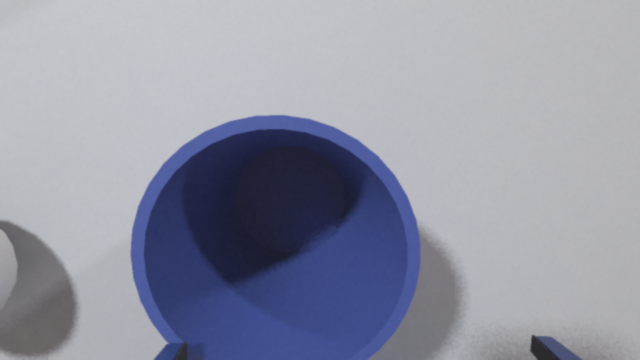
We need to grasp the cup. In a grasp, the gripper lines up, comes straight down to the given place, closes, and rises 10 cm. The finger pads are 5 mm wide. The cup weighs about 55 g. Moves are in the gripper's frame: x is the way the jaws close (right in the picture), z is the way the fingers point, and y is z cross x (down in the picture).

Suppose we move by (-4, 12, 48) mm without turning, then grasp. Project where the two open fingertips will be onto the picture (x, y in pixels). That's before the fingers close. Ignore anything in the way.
(214, 307) and (456, 303)

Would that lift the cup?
No
